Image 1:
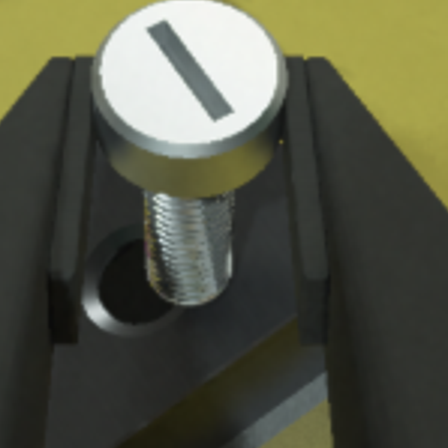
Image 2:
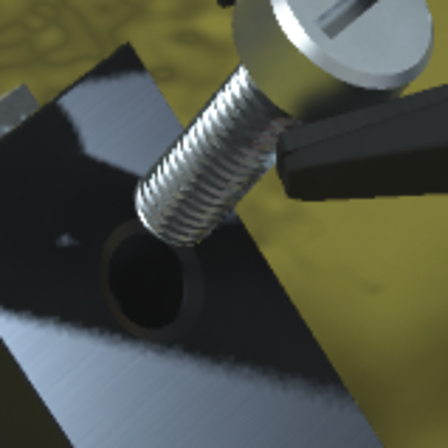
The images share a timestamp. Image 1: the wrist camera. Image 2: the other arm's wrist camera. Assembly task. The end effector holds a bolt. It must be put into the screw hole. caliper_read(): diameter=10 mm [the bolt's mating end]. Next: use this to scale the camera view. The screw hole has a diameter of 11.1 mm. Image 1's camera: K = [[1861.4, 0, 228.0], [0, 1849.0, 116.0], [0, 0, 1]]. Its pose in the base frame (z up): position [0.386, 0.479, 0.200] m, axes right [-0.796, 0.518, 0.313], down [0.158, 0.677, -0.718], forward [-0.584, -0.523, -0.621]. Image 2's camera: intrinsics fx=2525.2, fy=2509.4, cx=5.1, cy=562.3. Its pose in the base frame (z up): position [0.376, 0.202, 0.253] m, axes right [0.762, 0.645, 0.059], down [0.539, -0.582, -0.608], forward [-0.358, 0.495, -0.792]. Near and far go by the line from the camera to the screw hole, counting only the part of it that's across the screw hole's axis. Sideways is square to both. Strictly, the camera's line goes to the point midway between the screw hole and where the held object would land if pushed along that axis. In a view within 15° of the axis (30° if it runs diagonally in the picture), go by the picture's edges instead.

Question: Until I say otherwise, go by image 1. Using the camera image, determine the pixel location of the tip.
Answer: x=188, y=269
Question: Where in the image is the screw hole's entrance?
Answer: x=138, y=278
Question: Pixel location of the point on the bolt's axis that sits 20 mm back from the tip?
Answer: x=189, y=179
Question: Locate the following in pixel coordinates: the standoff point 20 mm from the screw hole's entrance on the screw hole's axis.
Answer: x=80, y=210
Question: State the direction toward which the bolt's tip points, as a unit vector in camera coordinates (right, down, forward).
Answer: [-0.02, 0.55, 0.84]
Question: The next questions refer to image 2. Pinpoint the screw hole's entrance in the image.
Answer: x=152, y=279
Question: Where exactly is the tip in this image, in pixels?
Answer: x=171, y=210
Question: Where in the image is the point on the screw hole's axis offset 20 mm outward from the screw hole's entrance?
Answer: x=262, y=240
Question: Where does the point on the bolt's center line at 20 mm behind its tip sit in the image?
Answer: x=257, y=114
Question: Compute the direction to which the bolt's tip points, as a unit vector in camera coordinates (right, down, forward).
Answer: [-0.40, 0.39, 0.83]
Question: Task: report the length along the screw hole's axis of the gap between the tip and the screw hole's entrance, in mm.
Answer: 3.5
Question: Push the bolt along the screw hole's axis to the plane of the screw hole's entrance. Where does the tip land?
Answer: x=153, y=217
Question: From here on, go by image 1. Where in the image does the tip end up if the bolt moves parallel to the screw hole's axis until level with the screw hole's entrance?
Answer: x=197, y=280
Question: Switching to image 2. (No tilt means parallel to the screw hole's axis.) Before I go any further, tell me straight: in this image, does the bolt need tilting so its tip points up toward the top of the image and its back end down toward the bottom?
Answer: Yes
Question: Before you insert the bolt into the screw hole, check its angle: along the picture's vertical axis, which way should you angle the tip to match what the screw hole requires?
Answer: Up
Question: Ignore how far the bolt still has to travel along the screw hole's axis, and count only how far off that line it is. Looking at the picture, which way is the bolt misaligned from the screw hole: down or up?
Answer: Up
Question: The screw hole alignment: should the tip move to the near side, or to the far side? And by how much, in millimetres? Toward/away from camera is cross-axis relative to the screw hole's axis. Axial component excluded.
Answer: 3.2 mm to the near side
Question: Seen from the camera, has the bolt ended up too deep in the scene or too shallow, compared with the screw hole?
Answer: Too deep
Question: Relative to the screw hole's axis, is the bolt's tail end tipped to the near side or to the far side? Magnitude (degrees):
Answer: 0°
